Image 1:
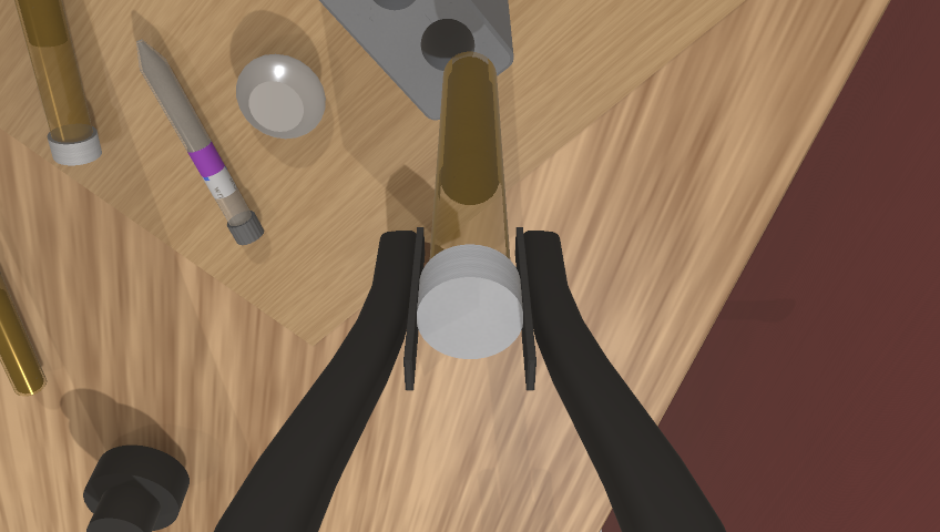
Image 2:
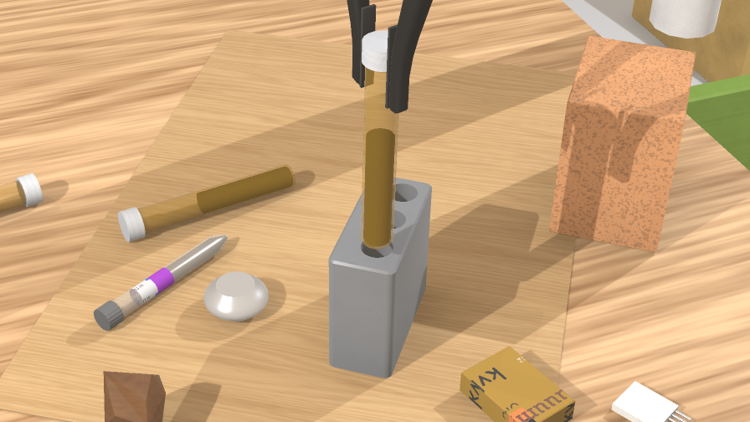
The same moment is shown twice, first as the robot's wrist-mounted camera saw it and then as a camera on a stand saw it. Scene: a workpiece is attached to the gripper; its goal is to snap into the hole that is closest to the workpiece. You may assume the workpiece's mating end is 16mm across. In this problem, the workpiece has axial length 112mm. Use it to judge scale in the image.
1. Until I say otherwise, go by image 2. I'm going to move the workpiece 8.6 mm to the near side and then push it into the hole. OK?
Not yet. That move goes the wrong way. Shift the workpiece 8.6 mm to the far side. Then push it straight in.
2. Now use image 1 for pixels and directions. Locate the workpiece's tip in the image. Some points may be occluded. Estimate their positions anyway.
(470, 76)
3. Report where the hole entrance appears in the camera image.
(447, 45)
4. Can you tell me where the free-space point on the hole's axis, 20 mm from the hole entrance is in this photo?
(445, 70)
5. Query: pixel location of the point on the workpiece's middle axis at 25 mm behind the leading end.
(470, 112)
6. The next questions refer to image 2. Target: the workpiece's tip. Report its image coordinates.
(376, 239)
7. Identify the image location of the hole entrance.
(377, 247)
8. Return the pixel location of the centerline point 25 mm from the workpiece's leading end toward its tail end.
(378, 199)
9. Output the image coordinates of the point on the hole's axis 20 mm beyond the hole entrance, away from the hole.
(377, 216)
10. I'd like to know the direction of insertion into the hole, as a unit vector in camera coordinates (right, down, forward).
[-0.02, 0.79, 0.61]
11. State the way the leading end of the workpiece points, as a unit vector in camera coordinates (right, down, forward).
[-0.03, 0.79, 0.61]
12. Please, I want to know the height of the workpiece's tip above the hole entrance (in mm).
11.7
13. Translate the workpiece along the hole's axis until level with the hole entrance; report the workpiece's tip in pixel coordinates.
(376, 258)
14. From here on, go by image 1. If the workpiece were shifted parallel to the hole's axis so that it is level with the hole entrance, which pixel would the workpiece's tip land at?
(470, 61)
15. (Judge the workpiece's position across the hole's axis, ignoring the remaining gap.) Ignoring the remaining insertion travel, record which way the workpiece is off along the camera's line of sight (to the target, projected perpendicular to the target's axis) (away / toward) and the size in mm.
Away, 4.7 mm
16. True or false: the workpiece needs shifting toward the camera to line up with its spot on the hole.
True
